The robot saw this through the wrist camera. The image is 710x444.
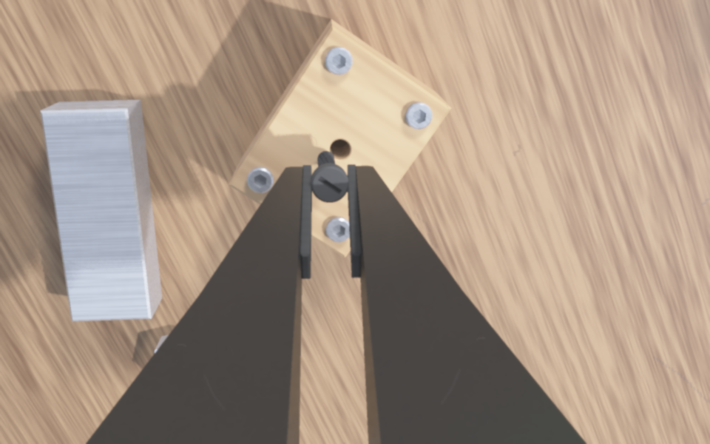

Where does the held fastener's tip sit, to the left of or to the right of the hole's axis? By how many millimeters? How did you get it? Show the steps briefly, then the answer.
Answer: Leading end at (325, 159), hole at (340, 149)
Gap along the axis ≈ 1.4 mm
Pushed straight in, it lands at (325, 157)
Its miss has a component of 14.3 px to the left
Scale that way ≈ 4.34 px/mm
Offset = 14.3 / 4.34 = 3.3 mm
Answer: left, 3.3 mm
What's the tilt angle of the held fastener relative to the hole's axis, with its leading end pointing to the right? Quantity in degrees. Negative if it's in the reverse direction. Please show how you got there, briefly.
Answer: Leading end at (325, 159)
20 mm back along its center line: (329, 181)
If it were straight, that would be at (325, 181)
The difference has a component of 3.6 px to the right
At about 4.9 px/mm, that's 3.6 / 4.9 = 0.7 mm
Its rear end leans asin(0.7 / 20) = 2° that way, so its leading end points to the left
Answer: -2
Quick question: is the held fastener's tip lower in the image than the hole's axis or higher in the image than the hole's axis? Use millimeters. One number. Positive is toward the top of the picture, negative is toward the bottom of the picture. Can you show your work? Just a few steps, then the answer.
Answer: Leading end at (325, 159), hole at (340, 149)
Gap along the axis ≈ 1.4 mm
Pushed straight in, it lands at (325, 157)
Its miss has a component of 7.7 px toward the bottom of the picture
Scale that way ≈ 4.25 px/mm
Offset = 7.7 / 4.25 = 1.8 mm
Answer: -1.8
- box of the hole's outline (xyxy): [329, 139, 350, 159]
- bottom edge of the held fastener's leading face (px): (325, 167)
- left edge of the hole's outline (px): (329, 149)
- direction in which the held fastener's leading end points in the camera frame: [-0.07, -0.30, 0.95]
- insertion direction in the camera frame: [-0.04, -0.30, 0.95]
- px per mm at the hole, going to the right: 4.3
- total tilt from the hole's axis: 2 degrees
